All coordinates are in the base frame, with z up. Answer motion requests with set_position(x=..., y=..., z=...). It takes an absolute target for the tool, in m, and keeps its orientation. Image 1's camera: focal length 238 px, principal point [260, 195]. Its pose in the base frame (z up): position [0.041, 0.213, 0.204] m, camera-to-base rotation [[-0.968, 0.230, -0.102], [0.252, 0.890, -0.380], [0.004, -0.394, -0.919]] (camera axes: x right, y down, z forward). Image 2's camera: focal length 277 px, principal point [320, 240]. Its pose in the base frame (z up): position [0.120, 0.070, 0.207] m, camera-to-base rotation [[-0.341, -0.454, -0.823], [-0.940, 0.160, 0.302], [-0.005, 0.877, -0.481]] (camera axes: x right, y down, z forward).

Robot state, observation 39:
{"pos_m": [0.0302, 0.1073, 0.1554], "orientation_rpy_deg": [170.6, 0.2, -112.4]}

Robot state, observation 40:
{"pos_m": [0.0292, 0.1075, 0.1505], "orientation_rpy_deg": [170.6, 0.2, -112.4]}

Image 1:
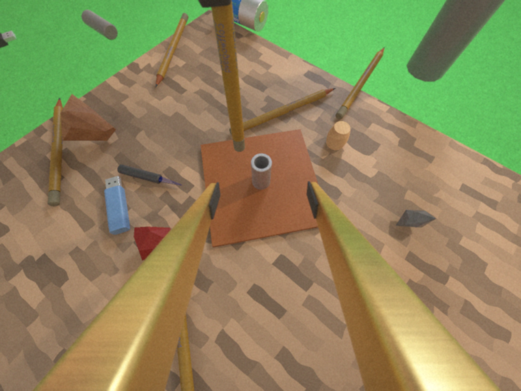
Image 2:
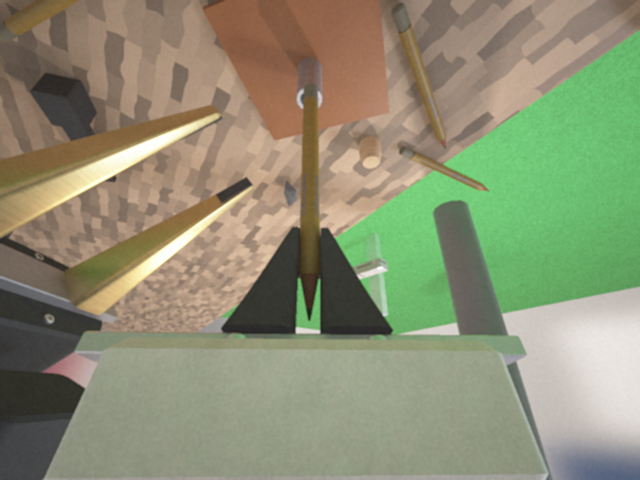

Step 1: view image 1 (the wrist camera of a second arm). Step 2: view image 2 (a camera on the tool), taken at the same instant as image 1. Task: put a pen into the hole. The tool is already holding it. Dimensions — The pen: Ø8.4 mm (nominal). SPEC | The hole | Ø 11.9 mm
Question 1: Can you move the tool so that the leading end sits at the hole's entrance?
set_position(x=0.0141, y=0.1150, z=0.1360)

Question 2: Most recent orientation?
[170.6, 0.2, -112.4]

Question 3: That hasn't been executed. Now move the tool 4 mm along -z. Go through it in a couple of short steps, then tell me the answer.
Now at [0.0292, 0.1075, 0.1505]
Move by [0.0000, 0.0000, -0.0040]
x: 0.0292 + 0.0000 = 0.0292
y: 0.1075 + 0.0000 = 0.1075
z: 0.1505 - 0.0040 = 0.1465
=> set_position(x=0.0292, y=0.1075, z=0.1465)
